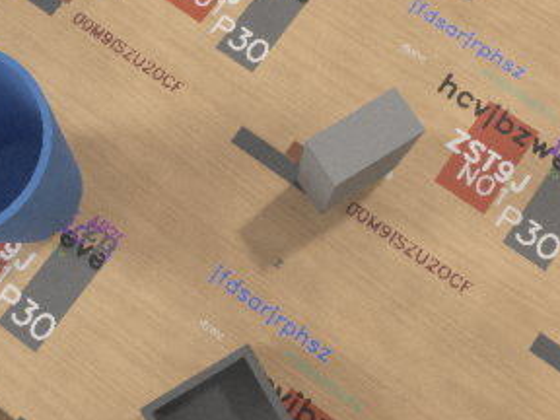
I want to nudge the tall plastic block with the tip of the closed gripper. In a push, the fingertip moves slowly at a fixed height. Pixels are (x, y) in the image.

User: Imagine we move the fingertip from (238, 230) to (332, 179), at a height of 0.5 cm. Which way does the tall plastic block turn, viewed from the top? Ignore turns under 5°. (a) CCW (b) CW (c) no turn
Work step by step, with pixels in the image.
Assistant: In the image, it goes mostly right.
The center of mass is at (354, 157). Projected to the push's height, it's at (346, 172).
The push's line passes through the center of mass.
Pushing right, through the center of mass, slides it with almost no turn.
Answer: c
